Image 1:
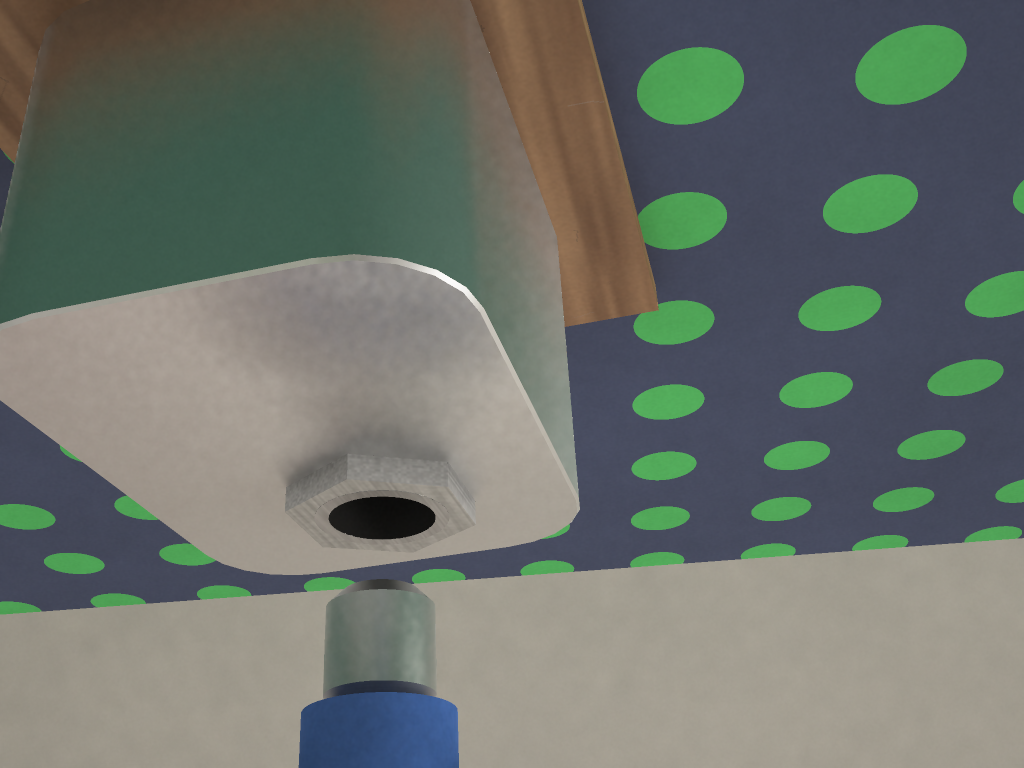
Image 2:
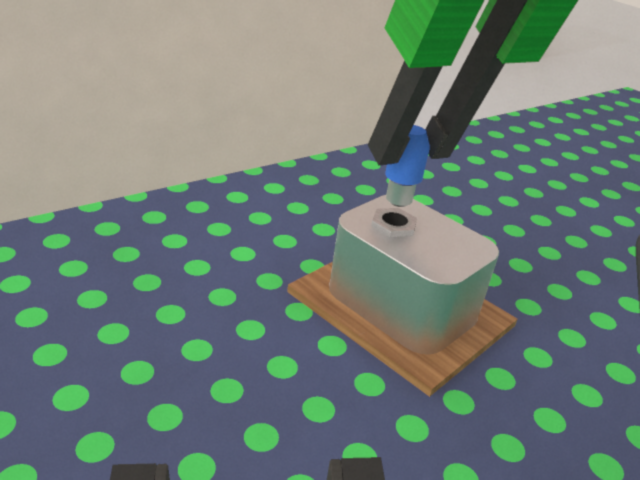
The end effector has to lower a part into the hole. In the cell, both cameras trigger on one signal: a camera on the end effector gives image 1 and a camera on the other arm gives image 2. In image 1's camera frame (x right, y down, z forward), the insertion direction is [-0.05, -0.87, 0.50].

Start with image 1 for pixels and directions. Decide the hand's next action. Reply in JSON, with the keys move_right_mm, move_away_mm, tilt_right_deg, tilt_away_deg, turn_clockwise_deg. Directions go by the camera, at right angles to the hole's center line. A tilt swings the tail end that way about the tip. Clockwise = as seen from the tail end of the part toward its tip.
{"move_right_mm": 0.1, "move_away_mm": 0.0, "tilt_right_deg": 0, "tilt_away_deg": 0, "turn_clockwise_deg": 0}
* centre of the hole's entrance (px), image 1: [382, 518]
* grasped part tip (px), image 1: [381, 592]
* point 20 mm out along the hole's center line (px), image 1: [380, 683]
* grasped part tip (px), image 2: [398, 202]
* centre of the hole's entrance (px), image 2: [394, 219]
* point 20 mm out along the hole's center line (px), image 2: [402, 182]
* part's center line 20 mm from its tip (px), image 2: [406, 164]
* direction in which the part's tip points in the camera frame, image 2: [-0.11, 0.83, 0.55]
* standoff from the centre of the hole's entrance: 9 mm
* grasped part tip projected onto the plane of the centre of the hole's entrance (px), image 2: [395, 219]
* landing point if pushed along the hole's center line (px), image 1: [381, 518]
